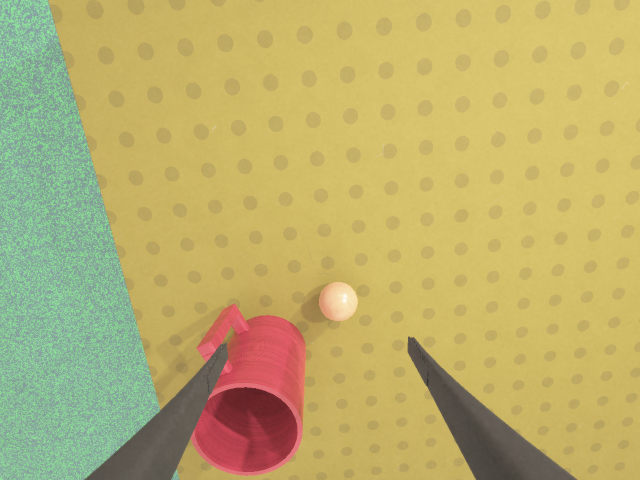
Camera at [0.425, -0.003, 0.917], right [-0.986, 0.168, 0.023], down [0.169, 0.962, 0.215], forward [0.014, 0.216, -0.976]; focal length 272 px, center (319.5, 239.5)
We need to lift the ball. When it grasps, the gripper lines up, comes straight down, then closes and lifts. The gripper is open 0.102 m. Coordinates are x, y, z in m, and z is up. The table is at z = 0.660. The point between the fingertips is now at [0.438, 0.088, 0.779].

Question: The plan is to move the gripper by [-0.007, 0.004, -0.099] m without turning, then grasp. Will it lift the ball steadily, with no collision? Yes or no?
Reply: No

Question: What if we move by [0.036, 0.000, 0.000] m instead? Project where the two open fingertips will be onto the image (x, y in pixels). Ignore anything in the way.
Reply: [164, 360] and [344, 354]

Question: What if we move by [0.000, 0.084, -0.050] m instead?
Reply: [271, 403] and [397, 398]

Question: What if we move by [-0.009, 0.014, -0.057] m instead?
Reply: [266, 319] and [396, 315]

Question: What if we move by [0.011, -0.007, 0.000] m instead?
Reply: [205, 342] and [387, 336]
